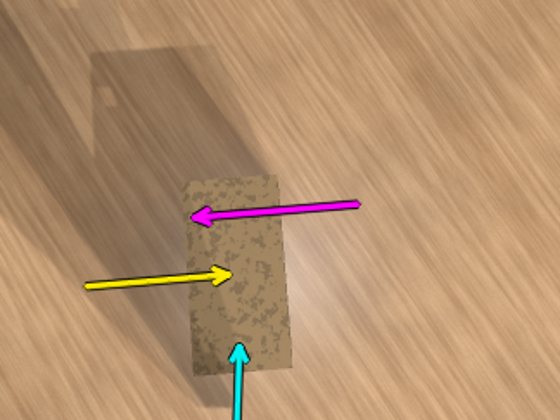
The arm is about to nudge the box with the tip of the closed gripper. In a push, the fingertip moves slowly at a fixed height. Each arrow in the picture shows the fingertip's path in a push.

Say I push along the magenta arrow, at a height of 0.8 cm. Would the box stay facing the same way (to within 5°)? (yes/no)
no
